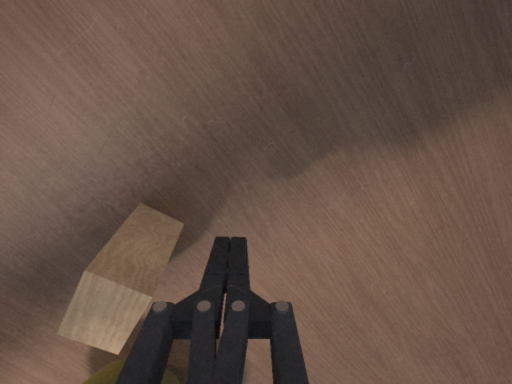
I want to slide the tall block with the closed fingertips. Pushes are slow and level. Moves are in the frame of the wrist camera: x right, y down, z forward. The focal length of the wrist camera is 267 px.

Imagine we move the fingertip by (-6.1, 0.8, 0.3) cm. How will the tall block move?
It slides, and turns counterclockwise by about 25° (seen from above).
